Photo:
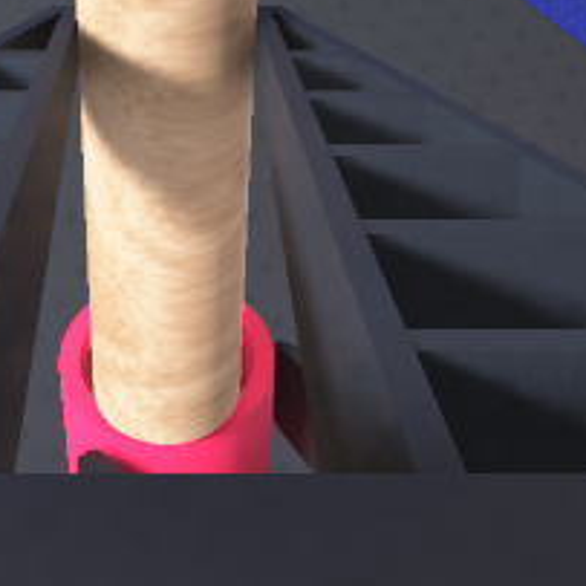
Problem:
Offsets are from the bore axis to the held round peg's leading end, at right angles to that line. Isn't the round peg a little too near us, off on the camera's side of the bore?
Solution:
Yes
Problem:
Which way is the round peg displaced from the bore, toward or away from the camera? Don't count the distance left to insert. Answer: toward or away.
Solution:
toward
